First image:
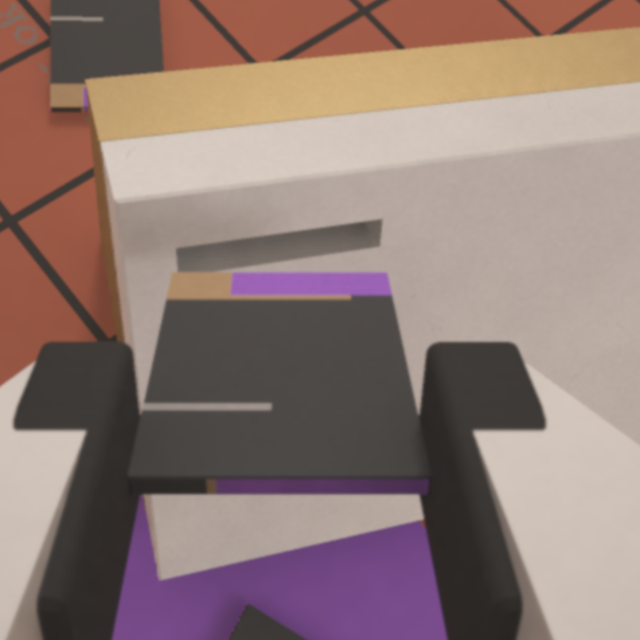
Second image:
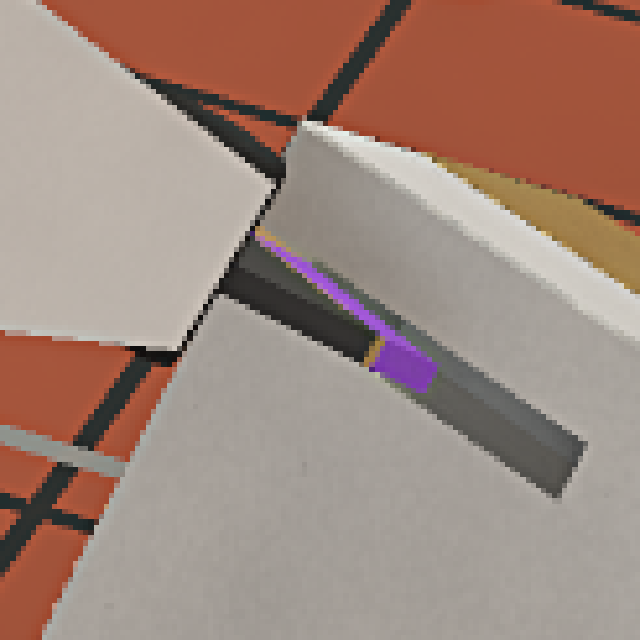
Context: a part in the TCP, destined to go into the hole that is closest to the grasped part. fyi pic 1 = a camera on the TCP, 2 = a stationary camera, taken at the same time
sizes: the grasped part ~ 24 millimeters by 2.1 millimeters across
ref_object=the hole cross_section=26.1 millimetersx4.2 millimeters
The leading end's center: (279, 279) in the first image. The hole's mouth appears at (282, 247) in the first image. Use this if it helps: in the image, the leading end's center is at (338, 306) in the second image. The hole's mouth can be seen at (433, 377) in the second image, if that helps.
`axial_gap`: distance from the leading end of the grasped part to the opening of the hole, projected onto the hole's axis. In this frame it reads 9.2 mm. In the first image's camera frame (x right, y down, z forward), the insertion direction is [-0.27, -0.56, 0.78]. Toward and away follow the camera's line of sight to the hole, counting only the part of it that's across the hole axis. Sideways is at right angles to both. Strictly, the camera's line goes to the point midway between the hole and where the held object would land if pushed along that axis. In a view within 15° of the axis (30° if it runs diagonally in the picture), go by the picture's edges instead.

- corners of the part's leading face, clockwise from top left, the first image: (172, 271), (387, 271), (385, 287), (173, 287)
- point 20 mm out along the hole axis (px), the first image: (334, 351)
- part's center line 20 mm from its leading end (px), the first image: (279, 391)
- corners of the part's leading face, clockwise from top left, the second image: (256, 221), (441, 367), (424, 395), (240, 248)
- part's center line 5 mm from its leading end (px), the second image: (284, 279)
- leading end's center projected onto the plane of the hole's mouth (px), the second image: (417, 327)
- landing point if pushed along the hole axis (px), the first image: (259, 236)
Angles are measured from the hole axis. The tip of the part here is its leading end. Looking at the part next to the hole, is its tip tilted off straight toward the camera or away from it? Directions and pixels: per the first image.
Its tip is tilted off away from the camera.
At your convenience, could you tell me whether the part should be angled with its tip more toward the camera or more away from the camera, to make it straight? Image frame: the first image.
Toward
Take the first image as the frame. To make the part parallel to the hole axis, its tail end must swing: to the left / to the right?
right
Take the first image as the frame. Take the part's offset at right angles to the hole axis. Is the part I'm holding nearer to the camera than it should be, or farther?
It's nearer than it should be.
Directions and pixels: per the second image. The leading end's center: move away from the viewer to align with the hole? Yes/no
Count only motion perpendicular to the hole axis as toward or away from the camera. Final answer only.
no
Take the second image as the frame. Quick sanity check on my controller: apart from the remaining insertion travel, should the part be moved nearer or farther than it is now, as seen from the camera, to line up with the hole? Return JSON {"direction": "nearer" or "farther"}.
{"direction": "nearer"}
